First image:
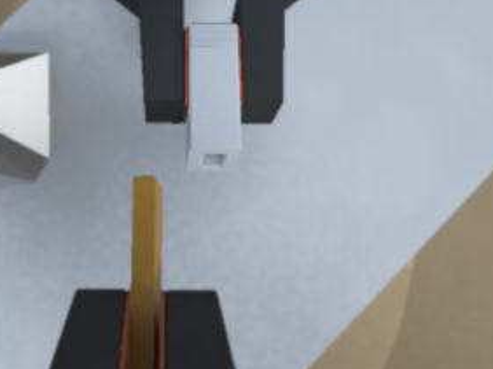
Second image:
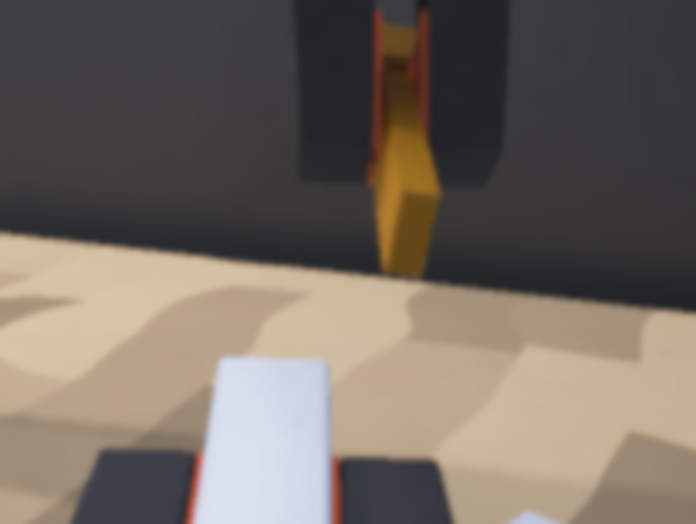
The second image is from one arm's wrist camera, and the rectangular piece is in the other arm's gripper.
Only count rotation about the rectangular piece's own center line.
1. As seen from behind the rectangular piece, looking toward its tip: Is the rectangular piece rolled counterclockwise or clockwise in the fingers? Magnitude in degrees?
Counterclockwise, 7°

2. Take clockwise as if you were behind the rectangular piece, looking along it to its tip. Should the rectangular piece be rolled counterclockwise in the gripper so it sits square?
No

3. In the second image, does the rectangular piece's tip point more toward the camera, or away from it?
Toward
